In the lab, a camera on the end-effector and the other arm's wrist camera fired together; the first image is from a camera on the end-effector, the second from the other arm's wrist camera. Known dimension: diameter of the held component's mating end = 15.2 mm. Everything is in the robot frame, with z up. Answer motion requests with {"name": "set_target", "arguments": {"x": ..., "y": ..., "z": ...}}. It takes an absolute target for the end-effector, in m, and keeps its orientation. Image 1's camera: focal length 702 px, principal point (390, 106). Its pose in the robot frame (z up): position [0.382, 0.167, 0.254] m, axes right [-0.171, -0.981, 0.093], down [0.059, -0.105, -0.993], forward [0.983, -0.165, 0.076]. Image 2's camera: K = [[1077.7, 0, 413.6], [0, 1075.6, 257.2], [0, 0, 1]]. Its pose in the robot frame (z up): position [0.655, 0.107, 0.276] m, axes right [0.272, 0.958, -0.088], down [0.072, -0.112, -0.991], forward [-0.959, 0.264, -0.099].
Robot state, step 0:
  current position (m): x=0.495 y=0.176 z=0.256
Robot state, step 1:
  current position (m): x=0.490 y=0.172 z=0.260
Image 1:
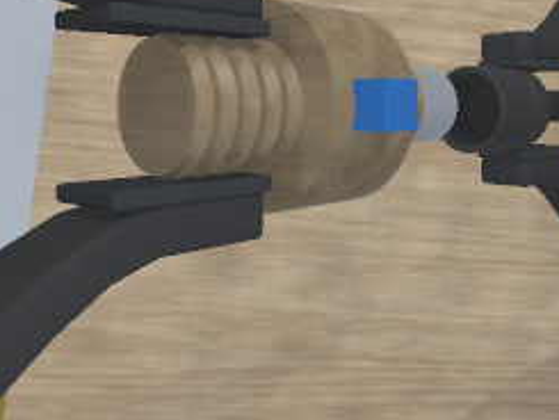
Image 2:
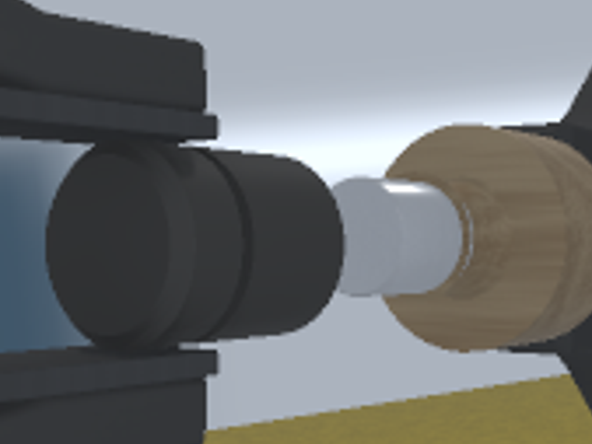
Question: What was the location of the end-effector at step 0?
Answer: x=0.495 y=0.176 z=0.256
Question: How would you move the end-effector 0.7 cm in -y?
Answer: {"name": "set_target", "arguments": {"x": 0.490, "y": 0.165, "z": 0.260}}
